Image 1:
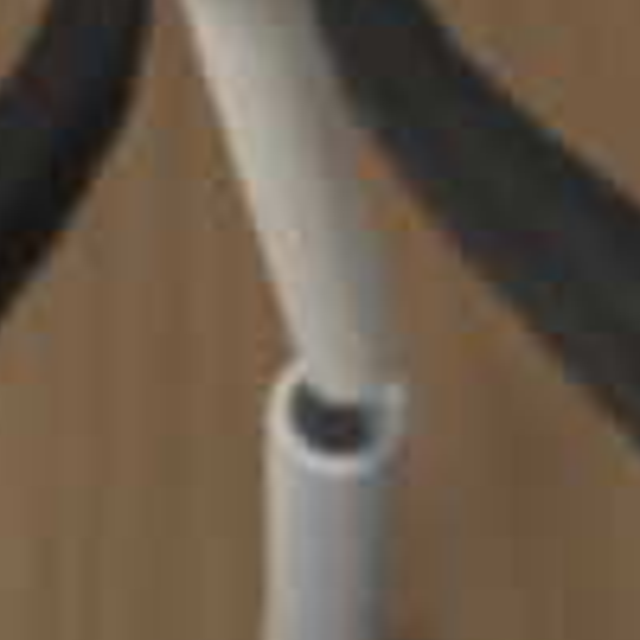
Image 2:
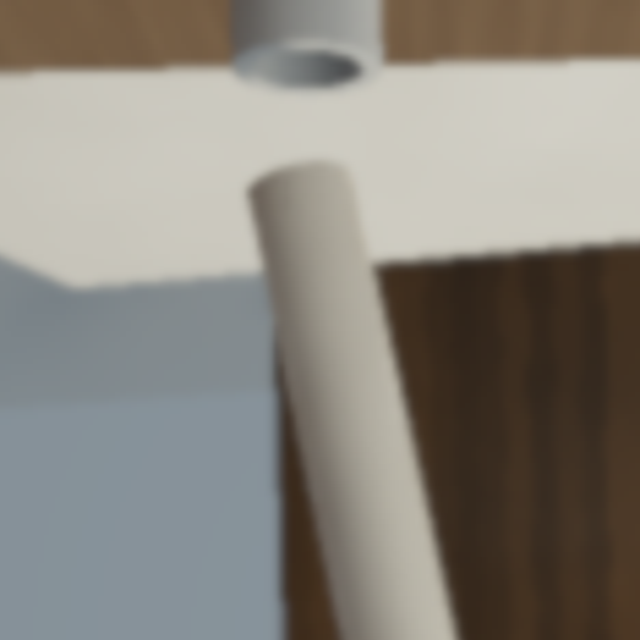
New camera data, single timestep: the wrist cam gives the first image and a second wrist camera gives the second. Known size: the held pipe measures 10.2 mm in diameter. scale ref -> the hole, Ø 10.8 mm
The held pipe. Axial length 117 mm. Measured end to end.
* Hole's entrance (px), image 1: [338, 410]
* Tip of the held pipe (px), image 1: [352, 356]
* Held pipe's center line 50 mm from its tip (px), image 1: [265, 56]
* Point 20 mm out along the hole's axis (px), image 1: [343, 293]
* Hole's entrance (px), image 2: [307, 69]
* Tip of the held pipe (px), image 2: [299, 183]
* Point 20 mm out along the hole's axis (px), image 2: [312, 278]
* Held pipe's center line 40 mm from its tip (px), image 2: [388, 593]
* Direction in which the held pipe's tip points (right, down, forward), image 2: [-0.22, -0.97, 0.07]
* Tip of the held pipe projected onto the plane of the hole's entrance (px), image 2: [295, 65]
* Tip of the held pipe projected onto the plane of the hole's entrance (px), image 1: [348, 420]
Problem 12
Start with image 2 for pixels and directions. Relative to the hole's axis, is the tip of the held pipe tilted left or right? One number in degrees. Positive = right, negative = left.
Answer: -11
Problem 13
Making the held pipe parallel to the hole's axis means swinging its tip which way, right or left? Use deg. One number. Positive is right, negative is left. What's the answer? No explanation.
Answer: +11
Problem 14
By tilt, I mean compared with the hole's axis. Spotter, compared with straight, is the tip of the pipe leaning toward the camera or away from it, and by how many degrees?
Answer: Away from the camera, 5°
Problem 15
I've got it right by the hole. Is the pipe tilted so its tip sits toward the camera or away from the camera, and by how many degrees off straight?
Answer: Tip away from the camera, 5°
